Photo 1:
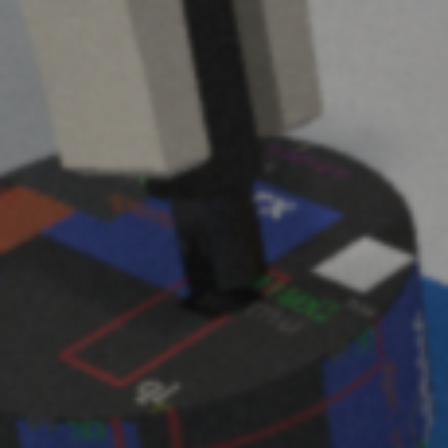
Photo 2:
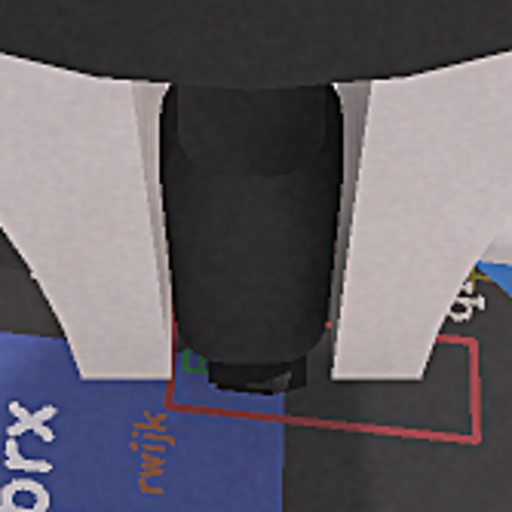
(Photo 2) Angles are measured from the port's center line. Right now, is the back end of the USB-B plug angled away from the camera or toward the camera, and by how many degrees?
Toward the camera, 16 degrees
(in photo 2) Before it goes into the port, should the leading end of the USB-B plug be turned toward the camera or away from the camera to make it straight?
toward
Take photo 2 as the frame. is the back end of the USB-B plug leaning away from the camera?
no
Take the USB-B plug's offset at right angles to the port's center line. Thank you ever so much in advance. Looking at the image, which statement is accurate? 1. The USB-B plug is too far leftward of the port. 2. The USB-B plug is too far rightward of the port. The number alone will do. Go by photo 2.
1
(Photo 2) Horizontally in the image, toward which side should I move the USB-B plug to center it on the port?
The right.
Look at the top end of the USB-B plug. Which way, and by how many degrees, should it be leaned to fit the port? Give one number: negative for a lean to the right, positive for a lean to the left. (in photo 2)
-5°
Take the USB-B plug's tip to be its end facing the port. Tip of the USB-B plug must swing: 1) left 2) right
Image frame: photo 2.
1
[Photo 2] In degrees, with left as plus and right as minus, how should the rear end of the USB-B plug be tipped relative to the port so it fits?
-5°
